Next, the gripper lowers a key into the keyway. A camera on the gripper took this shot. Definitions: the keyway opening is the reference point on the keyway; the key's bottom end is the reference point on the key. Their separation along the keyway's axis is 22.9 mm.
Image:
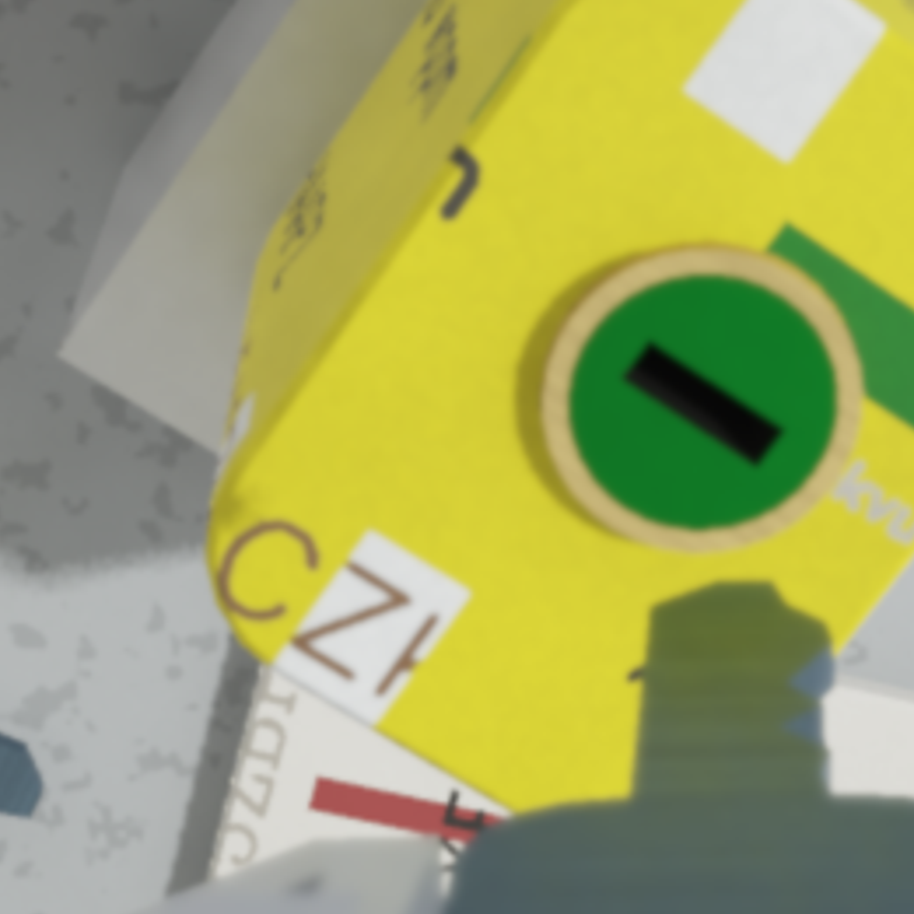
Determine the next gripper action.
Tilt the key's back end 5° to the right, pivoting on its leading end. Roll it 37° clockwise, as seen from its back end. Shift the key 2 mm nearer to the camera. Then push it straight in.
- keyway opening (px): [703, 404]
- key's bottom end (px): [744, 601]
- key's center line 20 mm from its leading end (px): [738, 784]
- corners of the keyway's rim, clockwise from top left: [649, 339], [785, 429], [756, 468], [620, 378]
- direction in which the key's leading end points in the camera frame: [-0.01, -0.38, 0.92]
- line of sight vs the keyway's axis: 20°
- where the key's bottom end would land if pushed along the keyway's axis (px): [707, 437]
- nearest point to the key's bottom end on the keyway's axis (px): [740, 564]
